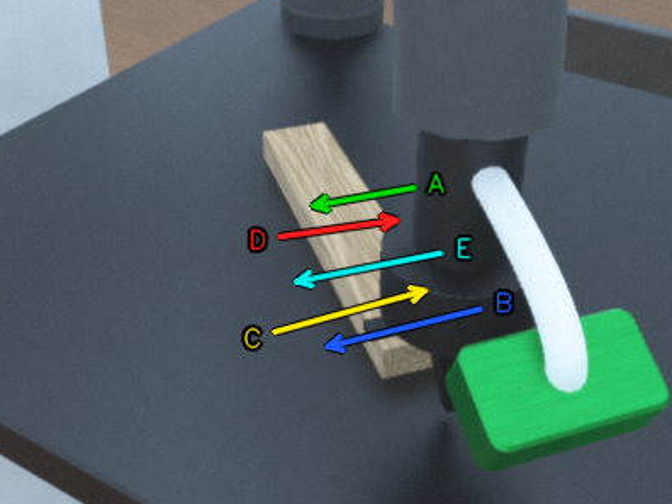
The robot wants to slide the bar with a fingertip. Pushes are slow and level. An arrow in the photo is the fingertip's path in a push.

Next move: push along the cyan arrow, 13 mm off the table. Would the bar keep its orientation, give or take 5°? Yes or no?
No
